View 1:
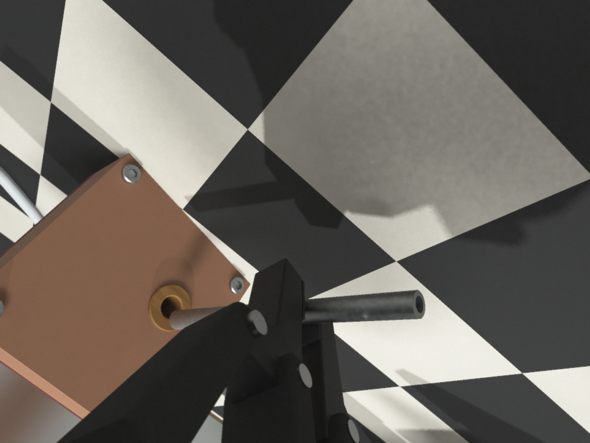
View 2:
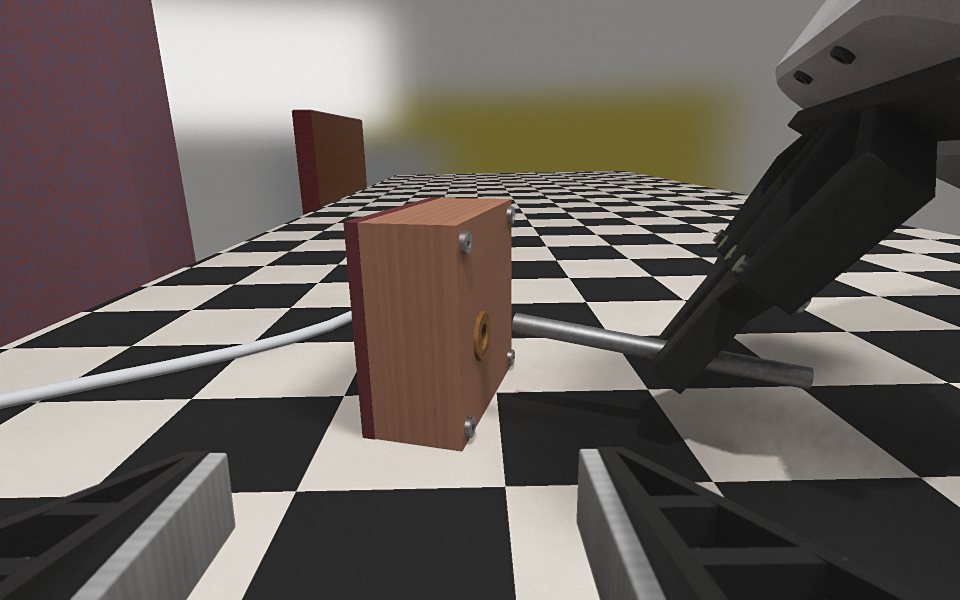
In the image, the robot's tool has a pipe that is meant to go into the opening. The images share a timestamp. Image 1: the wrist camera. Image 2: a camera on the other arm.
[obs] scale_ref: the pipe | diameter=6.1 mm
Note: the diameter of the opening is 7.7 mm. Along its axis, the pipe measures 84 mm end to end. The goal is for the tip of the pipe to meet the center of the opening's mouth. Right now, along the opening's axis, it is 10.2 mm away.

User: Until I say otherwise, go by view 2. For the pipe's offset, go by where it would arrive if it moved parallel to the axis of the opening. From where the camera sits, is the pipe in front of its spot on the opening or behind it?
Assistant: in front
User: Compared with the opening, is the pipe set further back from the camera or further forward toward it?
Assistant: Further forward
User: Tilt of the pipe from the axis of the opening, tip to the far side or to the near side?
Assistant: far side
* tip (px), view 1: (177, 319)
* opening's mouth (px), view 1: (171, 307)
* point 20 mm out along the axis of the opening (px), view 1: (203, 305)
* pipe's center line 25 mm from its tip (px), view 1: (229, 316)
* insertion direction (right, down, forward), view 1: [-0.70, 0.16, 0.70]
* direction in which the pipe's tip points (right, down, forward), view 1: [-0.78, 0.17, 0.61]
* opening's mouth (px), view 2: (484, 336)
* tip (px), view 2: (514, 322)
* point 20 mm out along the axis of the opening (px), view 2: (545, 341)
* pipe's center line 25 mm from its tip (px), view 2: (593, 337)
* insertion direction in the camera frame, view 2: [-0.96, -0.06, 0.27]
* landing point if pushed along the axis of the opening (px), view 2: (484, 319)
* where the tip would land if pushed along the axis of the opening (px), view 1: (161, 320)
